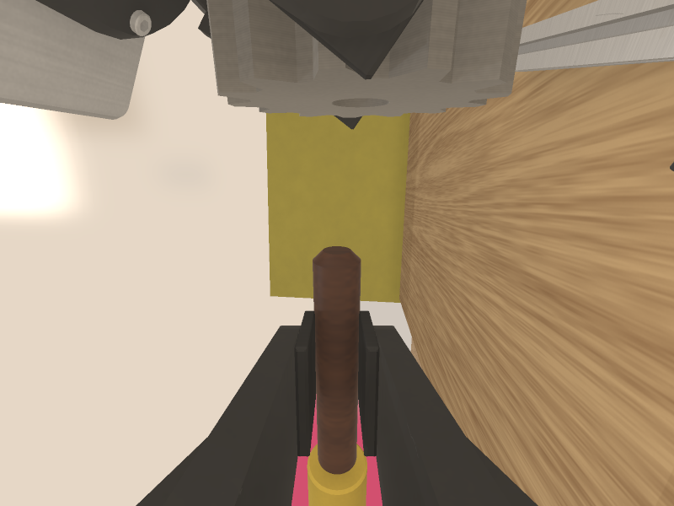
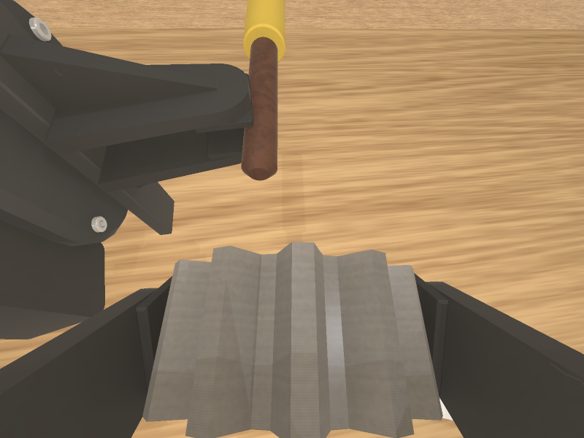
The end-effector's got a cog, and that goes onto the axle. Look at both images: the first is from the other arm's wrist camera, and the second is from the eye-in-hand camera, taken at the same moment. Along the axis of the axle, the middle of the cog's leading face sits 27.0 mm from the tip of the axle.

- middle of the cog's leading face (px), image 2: (292, 282)
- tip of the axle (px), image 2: (259, 174)
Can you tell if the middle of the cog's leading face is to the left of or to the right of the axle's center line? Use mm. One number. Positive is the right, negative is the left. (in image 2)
+8
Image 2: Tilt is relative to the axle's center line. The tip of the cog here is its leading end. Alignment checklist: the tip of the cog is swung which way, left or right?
right
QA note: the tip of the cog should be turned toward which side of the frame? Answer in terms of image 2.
Left
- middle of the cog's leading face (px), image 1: (360, 103)
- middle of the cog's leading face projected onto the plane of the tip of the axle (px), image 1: (357, 239)
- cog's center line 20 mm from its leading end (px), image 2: (291, 384)
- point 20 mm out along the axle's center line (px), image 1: (336, 139)
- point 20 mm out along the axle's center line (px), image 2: (256, 247)
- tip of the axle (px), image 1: (336, 250)
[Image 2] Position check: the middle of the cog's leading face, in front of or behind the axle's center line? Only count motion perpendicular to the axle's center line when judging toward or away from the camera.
behind
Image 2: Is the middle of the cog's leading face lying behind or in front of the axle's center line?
behind
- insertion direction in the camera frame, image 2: [-0.02, -0.90, 0.44]
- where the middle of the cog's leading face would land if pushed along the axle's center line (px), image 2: (290, 183)
